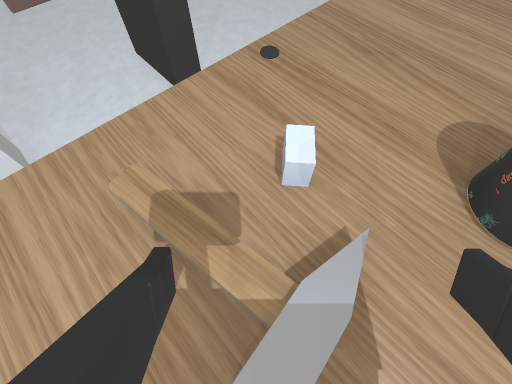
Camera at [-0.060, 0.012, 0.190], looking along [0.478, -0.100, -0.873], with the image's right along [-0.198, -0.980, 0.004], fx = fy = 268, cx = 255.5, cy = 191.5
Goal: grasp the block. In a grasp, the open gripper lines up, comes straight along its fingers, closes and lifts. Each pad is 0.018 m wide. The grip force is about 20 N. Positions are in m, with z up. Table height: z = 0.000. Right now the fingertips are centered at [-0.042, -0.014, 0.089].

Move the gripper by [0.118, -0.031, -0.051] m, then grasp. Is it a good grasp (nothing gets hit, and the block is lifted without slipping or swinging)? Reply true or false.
true

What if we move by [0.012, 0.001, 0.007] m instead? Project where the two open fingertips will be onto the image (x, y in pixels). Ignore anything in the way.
[165, 232] and [448, 234]
